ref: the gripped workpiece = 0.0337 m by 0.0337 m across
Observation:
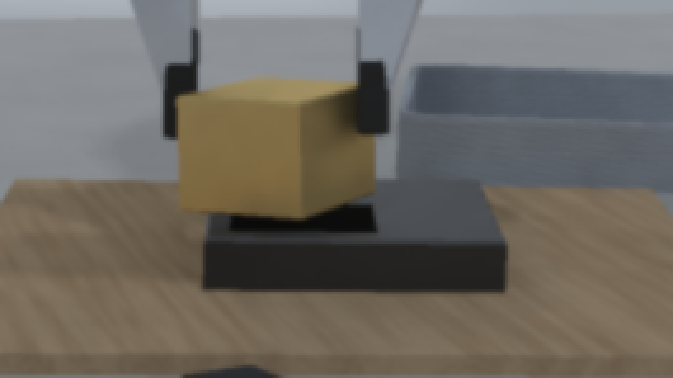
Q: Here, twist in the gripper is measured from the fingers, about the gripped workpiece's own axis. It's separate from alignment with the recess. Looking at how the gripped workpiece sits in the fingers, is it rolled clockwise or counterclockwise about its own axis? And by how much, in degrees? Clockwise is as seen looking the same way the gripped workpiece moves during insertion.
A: Clockwise, 24°
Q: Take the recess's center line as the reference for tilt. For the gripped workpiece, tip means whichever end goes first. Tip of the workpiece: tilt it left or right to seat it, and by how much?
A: Left by 4°
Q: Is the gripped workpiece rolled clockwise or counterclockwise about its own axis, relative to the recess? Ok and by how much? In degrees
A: Clockwise, 33°
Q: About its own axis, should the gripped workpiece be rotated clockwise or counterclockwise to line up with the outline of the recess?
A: Counterclockwise
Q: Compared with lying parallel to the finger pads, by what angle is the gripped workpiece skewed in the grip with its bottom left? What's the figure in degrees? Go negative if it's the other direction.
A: 0
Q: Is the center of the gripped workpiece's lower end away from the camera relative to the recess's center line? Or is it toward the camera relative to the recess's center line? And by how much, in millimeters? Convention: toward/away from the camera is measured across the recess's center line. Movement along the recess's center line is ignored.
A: Unclear from this view: probably between 8.0 mm toward and 5.0 mm away. A closer look or another angle would help.
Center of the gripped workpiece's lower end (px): [279, 202]
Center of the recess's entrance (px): [303, 217]
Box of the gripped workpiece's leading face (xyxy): [184, 186, 372, 220]
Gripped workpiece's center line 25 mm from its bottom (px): [277, 99]
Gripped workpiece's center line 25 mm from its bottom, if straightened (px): [284, 99]
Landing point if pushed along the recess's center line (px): [279, 214]
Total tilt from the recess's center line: 4°
